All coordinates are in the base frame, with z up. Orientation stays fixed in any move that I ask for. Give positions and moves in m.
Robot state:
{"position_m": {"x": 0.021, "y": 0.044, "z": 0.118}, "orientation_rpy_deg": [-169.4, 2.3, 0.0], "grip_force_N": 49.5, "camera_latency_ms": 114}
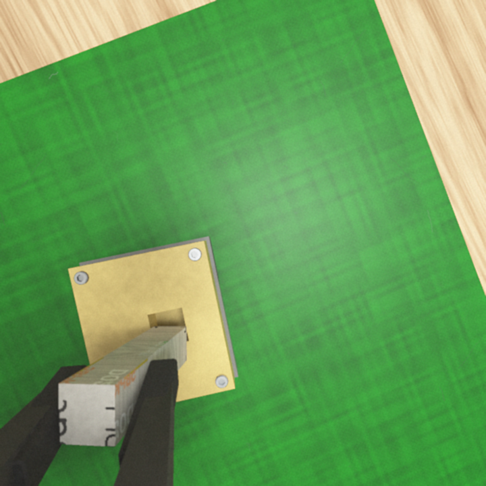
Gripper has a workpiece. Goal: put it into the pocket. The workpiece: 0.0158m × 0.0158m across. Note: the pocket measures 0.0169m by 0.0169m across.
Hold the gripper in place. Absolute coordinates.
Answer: {"x": 0.021, "y": 0.044, "z": 0.118}
